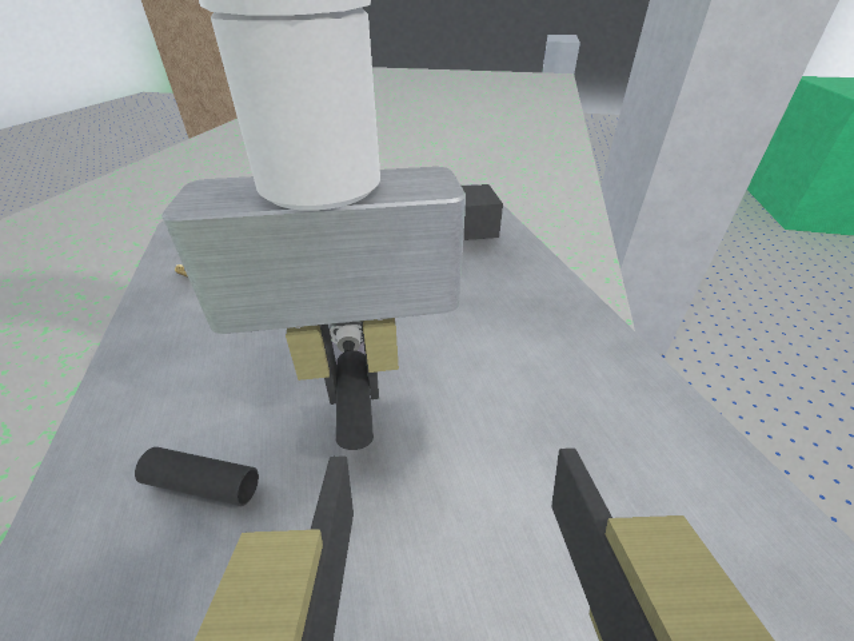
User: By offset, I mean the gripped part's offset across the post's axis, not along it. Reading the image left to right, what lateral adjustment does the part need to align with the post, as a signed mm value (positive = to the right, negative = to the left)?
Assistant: -2.0 mm
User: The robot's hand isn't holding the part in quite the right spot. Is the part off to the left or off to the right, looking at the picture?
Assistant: It's off to the right.
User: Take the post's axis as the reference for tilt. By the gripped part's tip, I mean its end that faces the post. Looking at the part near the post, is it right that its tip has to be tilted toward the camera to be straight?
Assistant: Yes
